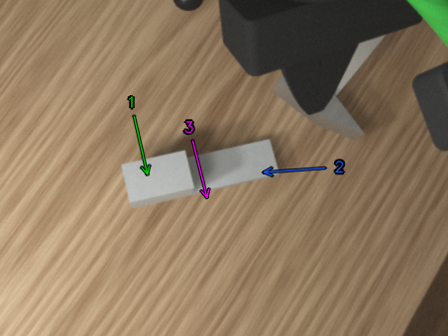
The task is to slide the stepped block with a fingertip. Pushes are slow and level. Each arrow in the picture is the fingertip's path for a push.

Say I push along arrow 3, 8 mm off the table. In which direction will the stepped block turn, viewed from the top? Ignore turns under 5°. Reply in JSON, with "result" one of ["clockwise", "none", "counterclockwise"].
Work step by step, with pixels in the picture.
The push goes from (192, 140) to (206, 197).
In the picture, it goes mostly down.
The center of mass is at (180, 176).
The push's line passes right of the center of mass.
Pushing down, right of the center of mass, turns it clockwise.
Answer: {"result": "clockwise"}
